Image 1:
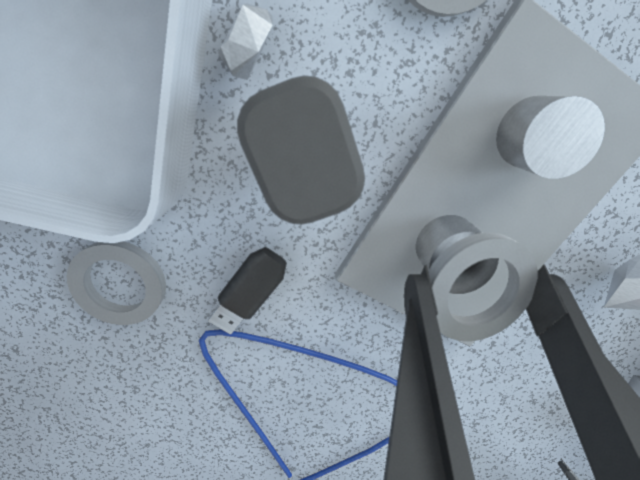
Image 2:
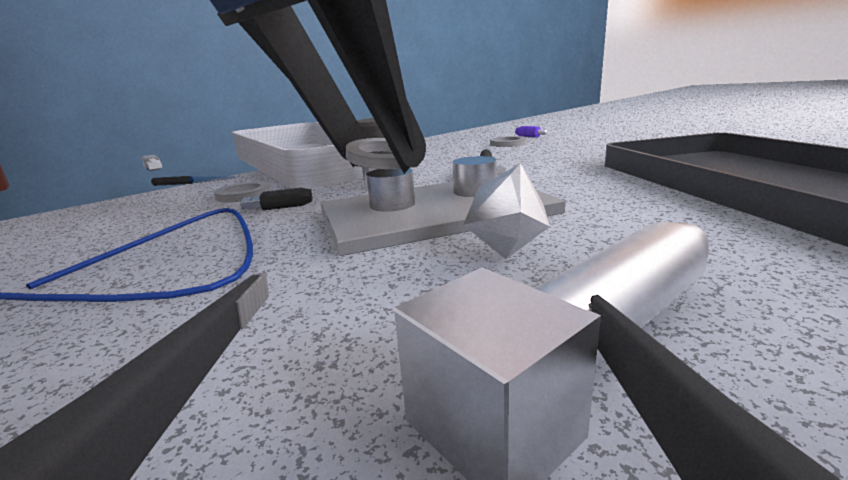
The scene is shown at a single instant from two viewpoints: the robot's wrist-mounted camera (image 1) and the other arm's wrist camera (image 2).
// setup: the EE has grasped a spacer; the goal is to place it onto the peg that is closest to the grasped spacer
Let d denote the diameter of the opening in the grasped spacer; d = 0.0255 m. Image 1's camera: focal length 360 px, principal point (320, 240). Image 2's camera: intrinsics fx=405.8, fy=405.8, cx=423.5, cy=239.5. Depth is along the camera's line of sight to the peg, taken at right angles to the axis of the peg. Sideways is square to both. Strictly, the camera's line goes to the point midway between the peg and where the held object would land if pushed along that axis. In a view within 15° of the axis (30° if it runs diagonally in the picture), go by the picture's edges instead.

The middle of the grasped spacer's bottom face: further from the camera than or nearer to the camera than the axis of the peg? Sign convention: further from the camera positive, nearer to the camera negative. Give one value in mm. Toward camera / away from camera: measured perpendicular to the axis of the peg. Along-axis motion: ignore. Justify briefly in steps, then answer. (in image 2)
Image 2: leading end at (383, 157), peg at (389, 172)
Image 1: leading end at (474, 284), peg at (463, 264)
Let g be the gap along the axis, d the offset away from image 2's camera, and s the offset to the right in image 2
s ≈ -2.1 mm
In image 2 it looks 7.4 mm out along the axis: 0.98 g + 0.2 d = 7.4
In image 1 it looks 7.5 mm out along the axis: 0.57 g - 0.82 d - 0.05 s = 7.5
Solving: g = 8.2 mm, d = -3.3 mm
Answer: -3.3
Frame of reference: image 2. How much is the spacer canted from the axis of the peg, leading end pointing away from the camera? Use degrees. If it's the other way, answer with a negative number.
7
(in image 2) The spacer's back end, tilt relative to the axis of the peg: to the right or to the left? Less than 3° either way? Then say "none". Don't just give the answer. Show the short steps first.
Leading end at (383, 157)
10 mm back along its center line: (384, 138)
If it were straight, that would be at (381, 138)
The difference has a component of 2.1 px to the right
At about 1.97 px/mm, that's 2.1 / 1.97 = 1.1 mm
Its back end leans asin(1.1 / 10) = 6° that way, so its leading end points to the left
Answer: right
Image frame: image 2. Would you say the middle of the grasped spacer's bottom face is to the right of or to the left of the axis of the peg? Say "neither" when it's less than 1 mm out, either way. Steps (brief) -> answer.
Leading end at (383, 157), peg at (389, 172)
Gap along the axis ≈ 8.3 mm
Pushed straight on, it lands at (385, 173)
Its miss has a component of 4.0 px to the left
Scale that way ≈ 1.89 px/mm
Offset = 4.0 / 1.89 = 2.1 mm
Answer: left
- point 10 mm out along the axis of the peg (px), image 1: (475, 277)
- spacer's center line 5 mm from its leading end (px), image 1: (483, 292)
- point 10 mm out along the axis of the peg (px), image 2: (387, 153)
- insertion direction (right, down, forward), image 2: [0.07, 0.93, 0.37]
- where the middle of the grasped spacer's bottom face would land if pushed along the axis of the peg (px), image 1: (464, 273)
